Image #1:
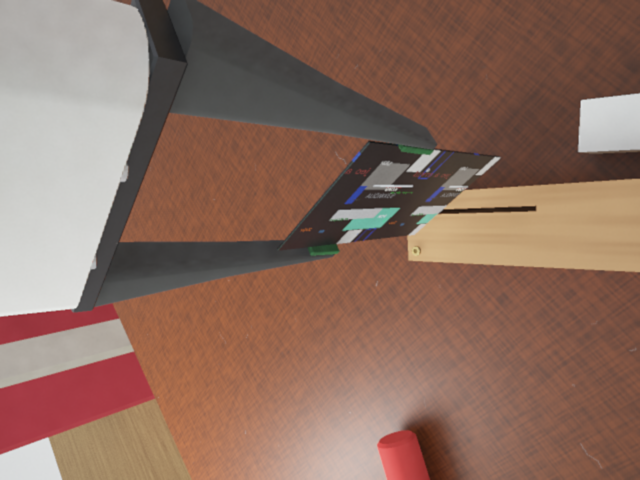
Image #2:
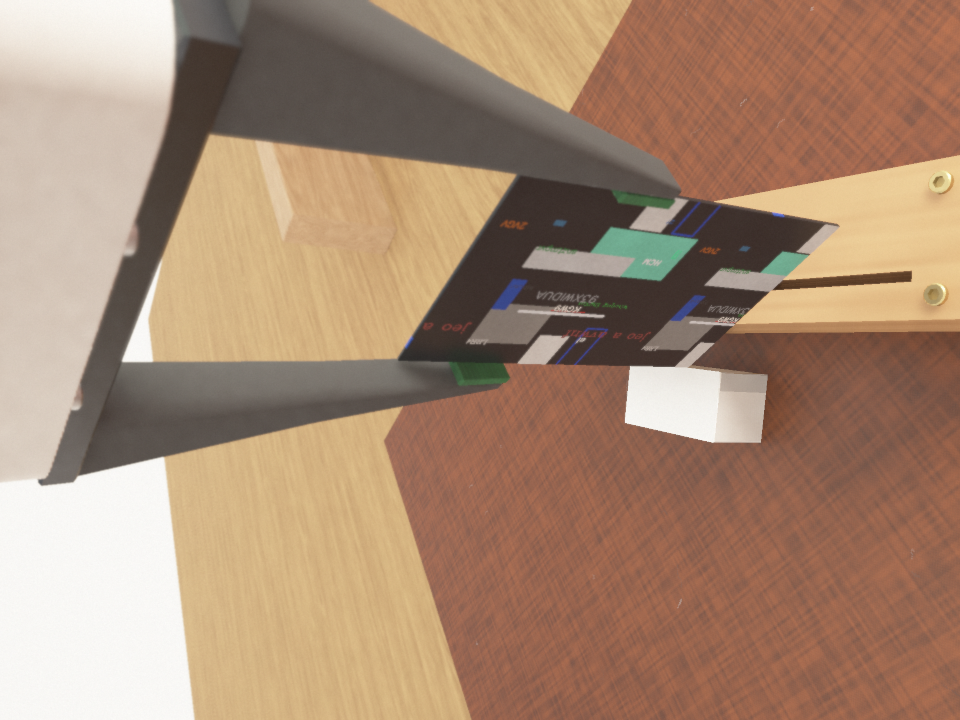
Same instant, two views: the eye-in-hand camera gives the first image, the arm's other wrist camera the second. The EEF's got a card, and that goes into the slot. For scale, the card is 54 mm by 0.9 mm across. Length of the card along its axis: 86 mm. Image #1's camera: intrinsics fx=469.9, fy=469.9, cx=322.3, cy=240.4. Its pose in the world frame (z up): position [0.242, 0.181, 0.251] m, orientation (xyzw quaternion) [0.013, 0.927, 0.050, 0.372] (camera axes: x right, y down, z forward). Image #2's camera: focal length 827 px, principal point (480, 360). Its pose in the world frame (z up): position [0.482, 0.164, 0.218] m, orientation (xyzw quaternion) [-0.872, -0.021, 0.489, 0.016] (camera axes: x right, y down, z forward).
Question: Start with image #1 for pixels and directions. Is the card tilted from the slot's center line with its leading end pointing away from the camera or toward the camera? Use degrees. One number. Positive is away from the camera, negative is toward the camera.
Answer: -1
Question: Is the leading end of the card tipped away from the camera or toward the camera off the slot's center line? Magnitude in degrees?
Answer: 1° toward
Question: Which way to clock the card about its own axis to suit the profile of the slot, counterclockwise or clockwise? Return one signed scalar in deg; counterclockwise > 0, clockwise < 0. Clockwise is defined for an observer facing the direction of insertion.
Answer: -37
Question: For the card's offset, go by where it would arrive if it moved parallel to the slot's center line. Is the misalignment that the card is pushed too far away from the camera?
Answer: Yes
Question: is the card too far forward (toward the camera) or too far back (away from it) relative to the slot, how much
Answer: too far back, 1 mm
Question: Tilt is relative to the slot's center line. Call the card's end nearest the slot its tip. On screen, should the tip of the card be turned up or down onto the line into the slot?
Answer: up
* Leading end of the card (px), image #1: (453, 198)
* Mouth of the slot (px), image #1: (476, 210)
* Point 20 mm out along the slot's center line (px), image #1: (455, 213)
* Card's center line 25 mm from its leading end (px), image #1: (423, 199)
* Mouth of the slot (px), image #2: (806, 283)
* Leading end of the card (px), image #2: (756, 302)
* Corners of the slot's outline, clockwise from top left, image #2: (723, 284), (912, 270), (911, 281), (722, 293)
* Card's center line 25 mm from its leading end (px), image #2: (683, 295)
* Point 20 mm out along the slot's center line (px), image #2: (753, 275)
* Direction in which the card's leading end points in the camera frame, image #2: [0.84, 0.02, 0.54]
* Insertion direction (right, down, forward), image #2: [0.85, 0.05, 0.52]
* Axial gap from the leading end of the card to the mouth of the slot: 20 mm
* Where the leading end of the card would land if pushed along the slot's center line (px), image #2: (808, 308)
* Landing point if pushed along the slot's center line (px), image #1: (473, 197)
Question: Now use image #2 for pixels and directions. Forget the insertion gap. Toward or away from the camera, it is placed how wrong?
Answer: Too much toward the camera
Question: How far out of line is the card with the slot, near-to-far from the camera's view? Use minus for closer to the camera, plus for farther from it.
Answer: -2 mm
